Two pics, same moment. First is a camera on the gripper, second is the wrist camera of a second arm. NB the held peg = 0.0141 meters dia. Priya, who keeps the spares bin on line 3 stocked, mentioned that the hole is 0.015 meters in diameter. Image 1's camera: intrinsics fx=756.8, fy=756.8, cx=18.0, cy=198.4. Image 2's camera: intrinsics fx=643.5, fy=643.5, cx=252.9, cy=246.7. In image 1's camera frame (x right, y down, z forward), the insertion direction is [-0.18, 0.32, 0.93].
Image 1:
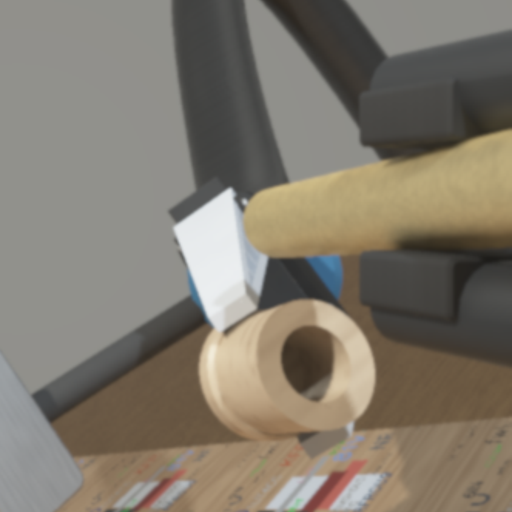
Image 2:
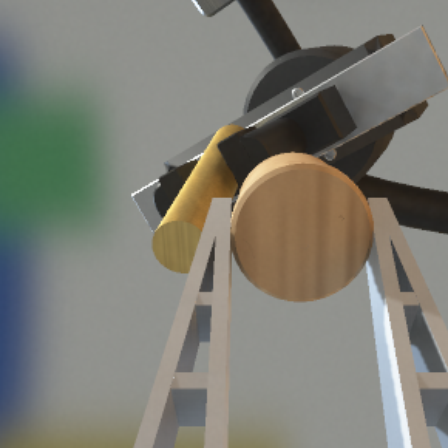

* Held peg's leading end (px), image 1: x=276, y=223
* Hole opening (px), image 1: x=316, y=363
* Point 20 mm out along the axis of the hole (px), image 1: x=379, y=349
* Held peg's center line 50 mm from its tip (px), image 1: x=444, y=199
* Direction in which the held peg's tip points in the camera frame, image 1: [-0.13, 0.10, 0.99]
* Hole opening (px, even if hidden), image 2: x=292, y=207
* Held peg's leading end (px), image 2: x=180, y=247
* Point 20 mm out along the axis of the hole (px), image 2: x=285, y=189
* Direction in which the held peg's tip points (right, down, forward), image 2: [-0.13, 0.45, -0.88]
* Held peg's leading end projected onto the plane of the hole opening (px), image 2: x=179, y=251
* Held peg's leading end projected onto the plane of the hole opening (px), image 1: x=269, y=227
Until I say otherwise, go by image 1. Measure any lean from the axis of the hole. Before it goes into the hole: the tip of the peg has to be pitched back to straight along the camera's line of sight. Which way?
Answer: Toward the lens
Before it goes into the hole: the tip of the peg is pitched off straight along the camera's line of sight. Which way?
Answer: Away from the lens
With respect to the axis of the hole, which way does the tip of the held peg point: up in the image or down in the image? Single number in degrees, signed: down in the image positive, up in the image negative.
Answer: -11
